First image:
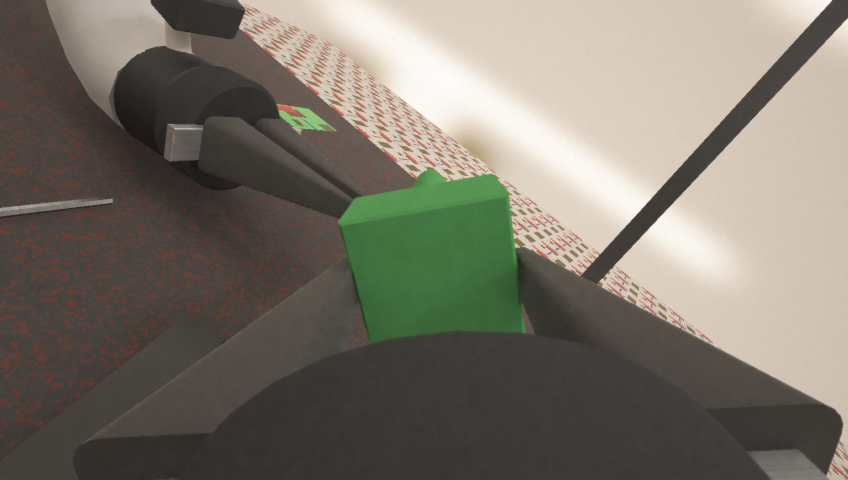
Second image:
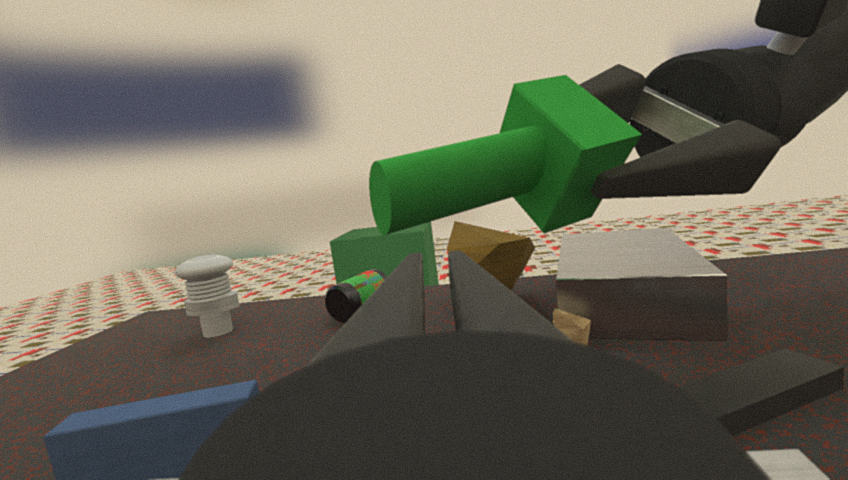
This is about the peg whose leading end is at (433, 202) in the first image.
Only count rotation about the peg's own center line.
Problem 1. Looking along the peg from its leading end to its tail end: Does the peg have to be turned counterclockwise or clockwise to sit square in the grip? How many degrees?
Counterclockwise, 7°
